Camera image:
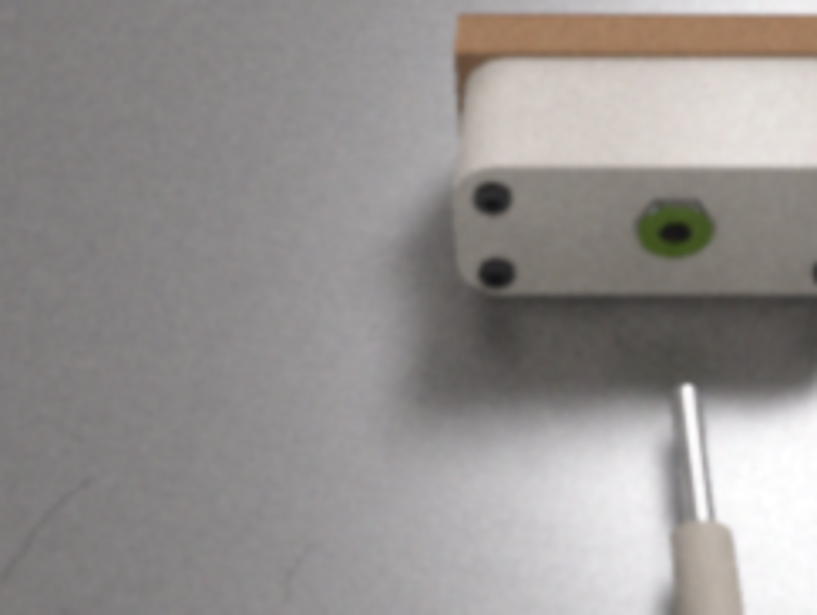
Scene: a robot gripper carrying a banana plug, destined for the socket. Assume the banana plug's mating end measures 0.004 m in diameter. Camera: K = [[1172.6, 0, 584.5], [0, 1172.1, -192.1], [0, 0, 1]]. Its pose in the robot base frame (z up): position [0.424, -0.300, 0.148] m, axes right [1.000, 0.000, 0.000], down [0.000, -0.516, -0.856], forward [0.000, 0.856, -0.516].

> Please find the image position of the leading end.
(684, 390)
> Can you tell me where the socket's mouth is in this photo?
(675, 232)
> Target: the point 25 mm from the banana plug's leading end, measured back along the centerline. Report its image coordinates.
(709, 603)
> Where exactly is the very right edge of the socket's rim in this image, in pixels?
(692, 231)
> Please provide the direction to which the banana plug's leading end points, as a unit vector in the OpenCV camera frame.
[-0.04, -0.52, 0.85]
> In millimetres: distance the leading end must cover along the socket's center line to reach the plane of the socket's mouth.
15.5 mm
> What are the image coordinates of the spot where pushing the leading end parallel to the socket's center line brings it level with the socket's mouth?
(676, 286)
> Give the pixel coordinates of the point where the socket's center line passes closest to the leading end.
(683, 335)
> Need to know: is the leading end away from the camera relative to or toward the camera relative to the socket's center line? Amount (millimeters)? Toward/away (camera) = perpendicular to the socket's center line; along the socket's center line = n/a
Away, 11.4 mm
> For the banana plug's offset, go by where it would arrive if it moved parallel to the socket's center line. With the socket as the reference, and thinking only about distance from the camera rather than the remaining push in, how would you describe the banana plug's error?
Further from the camera than the target
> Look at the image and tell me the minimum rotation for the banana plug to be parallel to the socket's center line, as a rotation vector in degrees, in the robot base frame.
[0, 0, -2]
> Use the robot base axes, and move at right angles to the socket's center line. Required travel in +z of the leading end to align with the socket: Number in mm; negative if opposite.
+11.4
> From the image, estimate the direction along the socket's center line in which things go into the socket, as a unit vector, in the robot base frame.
[0.00, 1.00, 0.00]
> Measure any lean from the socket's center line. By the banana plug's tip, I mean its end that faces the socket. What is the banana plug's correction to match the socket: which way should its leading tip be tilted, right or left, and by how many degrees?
Right, 2 degrees
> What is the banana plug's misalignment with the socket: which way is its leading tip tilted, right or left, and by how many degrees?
Left, 2 degrees
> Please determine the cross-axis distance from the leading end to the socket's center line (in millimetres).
11.4 mm
